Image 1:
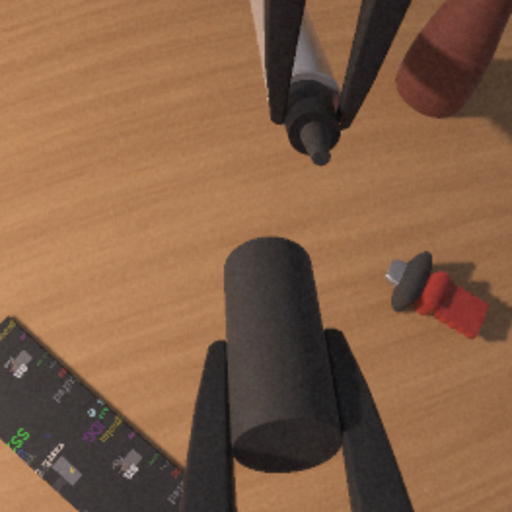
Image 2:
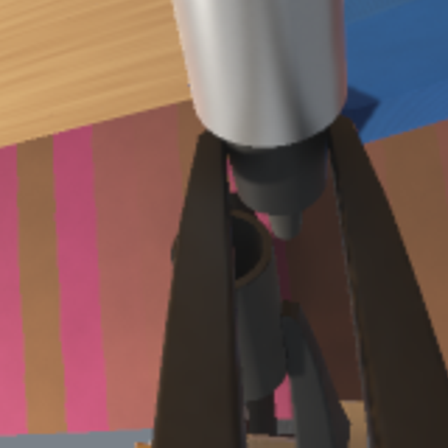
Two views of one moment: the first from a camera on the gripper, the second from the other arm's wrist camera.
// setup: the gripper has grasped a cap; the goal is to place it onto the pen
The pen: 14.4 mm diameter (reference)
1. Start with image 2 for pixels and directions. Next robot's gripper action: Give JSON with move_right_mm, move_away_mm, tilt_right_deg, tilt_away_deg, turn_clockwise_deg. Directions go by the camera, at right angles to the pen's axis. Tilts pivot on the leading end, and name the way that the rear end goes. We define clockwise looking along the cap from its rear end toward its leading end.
{"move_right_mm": 11.3, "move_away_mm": -15.6, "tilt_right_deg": 0, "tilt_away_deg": 0, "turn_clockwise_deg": 0}

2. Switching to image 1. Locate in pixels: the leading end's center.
(267, 268)

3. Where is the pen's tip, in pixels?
(321, 158)

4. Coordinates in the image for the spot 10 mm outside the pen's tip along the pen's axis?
(327, 183)

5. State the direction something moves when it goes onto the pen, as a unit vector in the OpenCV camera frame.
[-0.07, -0.82, 0.57]

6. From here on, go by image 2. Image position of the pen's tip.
(286, 227)

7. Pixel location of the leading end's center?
(221, 248)

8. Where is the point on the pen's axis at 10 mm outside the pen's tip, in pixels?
(291, 265)

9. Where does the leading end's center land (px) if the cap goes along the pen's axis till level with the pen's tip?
(203, 165)

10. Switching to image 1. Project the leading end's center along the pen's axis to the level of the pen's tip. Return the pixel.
(260, 204)

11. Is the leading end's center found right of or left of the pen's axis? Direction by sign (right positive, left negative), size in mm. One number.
-16

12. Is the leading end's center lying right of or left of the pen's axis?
left
